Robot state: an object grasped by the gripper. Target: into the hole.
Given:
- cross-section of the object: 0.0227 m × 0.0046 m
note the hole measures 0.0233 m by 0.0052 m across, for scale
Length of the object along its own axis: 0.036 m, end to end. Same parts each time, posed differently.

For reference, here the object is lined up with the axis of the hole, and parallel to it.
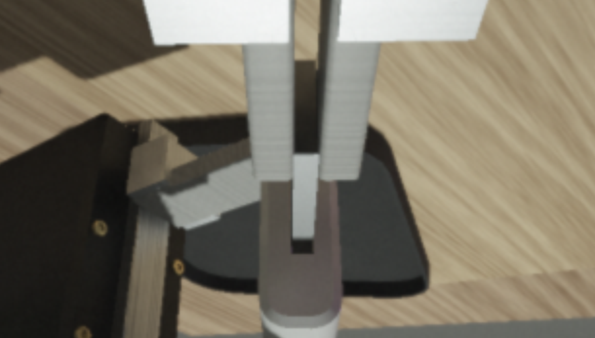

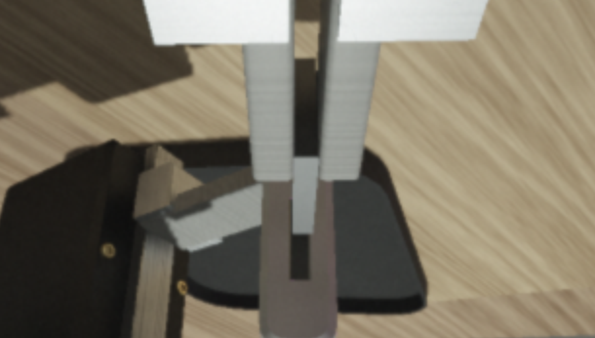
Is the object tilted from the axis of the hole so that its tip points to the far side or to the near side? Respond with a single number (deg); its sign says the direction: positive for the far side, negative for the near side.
5

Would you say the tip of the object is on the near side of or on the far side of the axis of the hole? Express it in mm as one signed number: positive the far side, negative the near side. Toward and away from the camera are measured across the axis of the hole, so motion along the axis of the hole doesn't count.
3.0

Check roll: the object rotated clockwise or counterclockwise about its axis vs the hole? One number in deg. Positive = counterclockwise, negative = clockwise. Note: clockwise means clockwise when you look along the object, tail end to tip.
0

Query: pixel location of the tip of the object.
(301, 189)

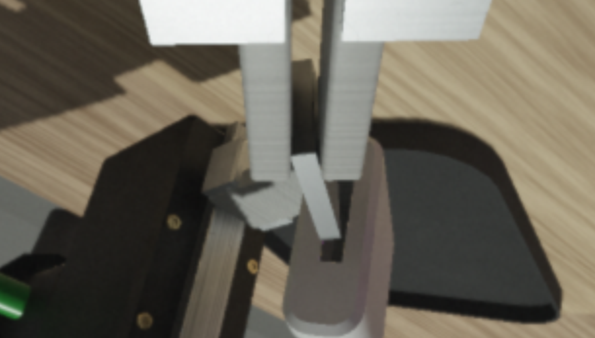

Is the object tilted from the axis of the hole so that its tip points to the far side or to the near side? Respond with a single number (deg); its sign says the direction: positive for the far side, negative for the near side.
1

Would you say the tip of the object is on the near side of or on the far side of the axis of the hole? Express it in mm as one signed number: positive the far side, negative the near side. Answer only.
1.7

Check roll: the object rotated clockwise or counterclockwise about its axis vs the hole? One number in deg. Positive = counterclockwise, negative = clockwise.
10

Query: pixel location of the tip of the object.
(328, 195)

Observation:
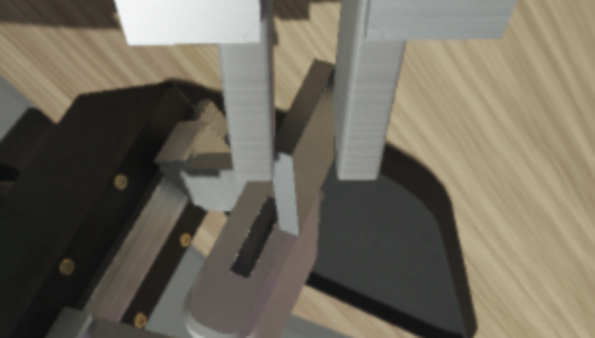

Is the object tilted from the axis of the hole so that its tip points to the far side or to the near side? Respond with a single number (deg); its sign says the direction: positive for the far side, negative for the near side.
1

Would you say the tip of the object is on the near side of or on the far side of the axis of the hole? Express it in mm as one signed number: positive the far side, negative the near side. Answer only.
2.3

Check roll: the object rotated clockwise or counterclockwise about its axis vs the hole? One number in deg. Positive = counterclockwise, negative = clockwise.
1

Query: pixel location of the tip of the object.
(308, 192)

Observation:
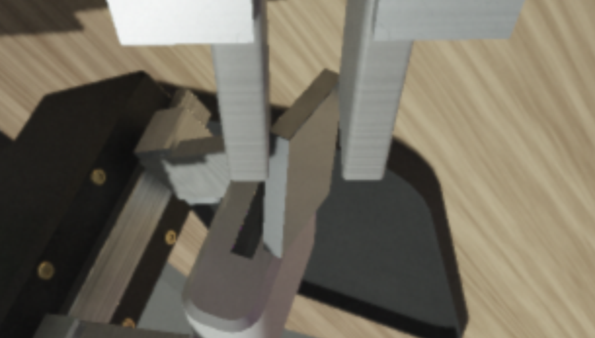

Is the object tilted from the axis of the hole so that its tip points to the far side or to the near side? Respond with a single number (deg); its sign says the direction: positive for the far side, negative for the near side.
-12

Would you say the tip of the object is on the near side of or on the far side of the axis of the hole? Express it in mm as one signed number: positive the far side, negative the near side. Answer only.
-3.7

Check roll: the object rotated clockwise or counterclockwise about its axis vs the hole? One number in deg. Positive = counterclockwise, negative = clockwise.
-12

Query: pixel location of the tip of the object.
(297, 220)

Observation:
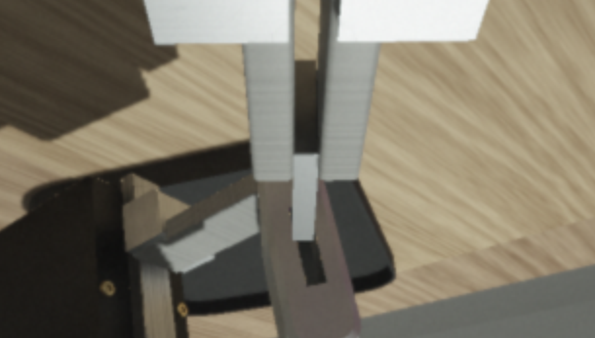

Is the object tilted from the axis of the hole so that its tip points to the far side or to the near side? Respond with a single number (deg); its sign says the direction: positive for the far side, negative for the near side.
0

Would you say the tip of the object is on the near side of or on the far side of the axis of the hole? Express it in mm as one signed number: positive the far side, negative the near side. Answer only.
0.3

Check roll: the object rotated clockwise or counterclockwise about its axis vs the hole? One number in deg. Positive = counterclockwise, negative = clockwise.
-11

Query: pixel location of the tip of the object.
(302, 197)

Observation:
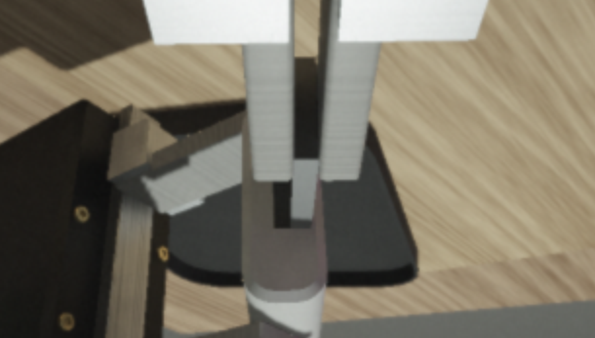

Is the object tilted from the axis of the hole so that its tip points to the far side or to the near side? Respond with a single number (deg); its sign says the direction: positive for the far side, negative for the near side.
6

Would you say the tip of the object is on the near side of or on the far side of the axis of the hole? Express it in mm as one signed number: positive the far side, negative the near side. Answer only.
-0.7

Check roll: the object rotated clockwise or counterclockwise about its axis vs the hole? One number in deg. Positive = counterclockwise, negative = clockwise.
-2

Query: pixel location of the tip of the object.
(300, 184)

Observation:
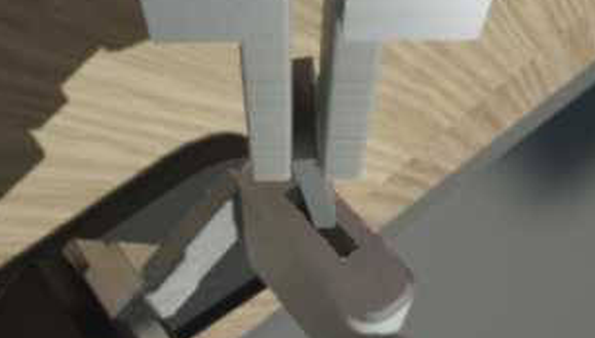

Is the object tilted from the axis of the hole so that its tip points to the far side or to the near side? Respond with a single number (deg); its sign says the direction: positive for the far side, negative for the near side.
7

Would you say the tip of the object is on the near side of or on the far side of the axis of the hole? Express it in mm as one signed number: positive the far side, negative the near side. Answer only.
3.2

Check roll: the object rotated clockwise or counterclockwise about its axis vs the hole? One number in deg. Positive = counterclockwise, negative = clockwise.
-38

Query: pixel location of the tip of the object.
(324, 182)
